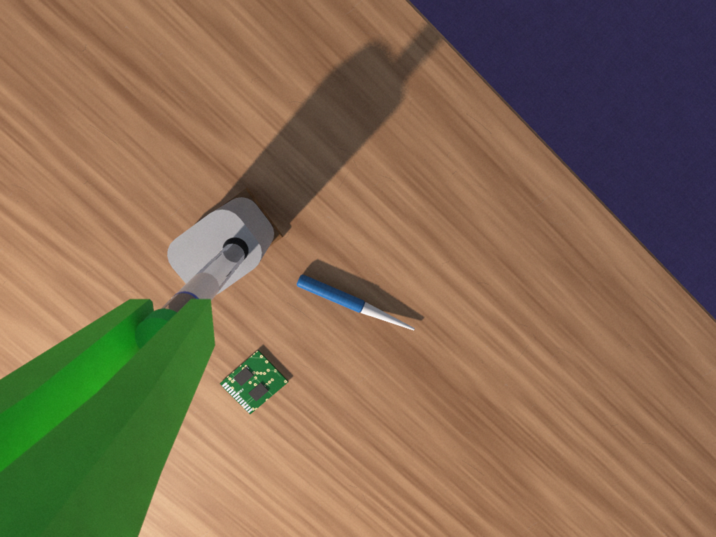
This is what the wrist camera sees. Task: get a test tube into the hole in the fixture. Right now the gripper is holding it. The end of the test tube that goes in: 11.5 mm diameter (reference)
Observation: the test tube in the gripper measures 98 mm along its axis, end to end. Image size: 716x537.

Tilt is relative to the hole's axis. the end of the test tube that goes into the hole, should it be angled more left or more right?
left

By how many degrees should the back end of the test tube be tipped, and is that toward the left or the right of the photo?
2°, toward the right.

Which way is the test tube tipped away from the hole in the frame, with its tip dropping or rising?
rising

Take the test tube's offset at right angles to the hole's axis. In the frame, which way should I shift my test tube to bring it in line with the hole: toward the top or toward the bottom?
top
